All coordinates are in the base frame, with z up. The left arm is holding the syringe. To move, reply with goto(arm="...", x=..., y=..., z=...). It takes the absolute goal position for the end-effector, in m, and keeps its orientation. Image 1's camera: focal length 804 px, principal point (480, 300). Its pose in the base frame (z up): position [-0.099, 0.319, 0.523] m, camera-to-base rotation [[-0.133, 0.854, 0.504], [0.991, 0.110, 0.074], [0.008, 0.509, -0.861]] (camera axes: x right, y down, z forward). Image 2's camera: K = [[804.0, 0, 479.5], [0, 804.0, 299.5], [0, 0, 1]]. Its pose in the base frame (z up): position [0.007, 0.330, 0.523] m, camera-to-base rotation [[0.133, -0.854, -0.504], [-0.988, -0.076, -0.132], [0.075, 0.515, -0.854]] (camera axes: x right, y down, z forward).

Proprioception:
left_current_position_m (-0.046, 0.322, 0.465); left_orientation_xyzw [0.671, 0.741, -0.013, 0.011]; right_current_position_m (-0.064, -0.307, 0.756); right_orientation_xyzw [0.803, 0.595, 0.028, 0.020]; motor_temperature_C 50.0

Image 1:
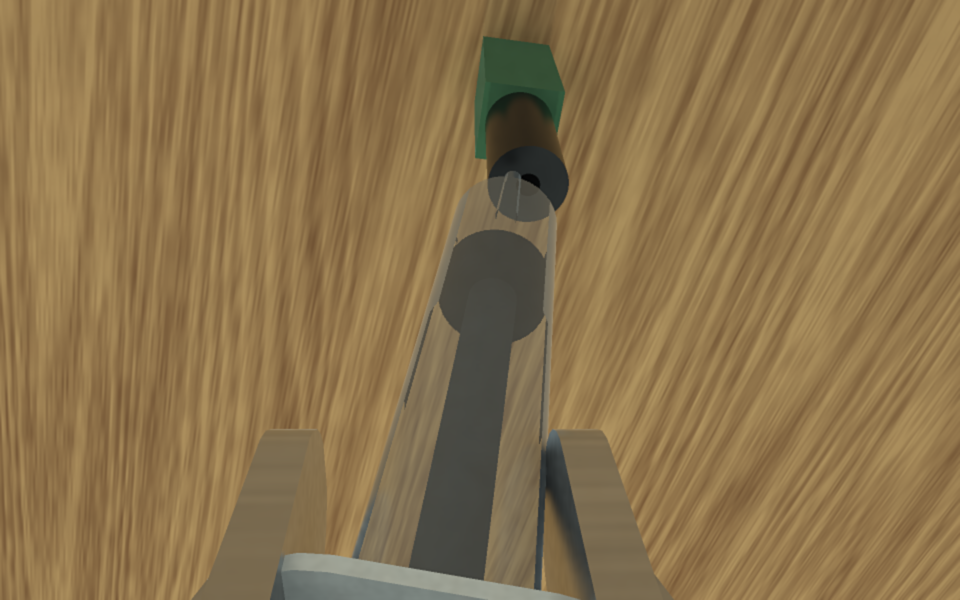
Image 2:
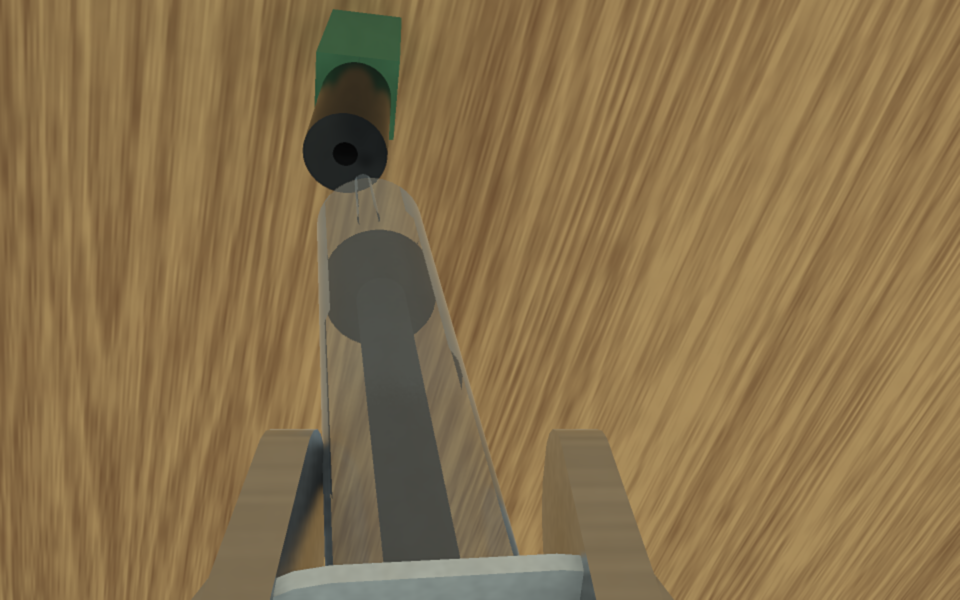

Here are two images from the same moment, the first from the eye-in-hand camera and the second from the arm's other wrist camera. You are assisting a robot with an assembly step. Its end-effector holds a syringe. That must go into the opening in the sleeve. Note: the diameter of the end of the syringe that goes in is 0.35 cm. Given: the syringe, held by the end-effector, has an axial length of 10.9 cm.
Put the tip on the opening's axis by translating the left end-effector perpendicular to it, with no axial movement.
goto(arm="left", x=-0.043, y=0.325, z=0.465)

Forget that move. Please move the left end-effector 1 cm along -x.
goto(arm="left", x=-0.056, y=0.322, z=0.465)
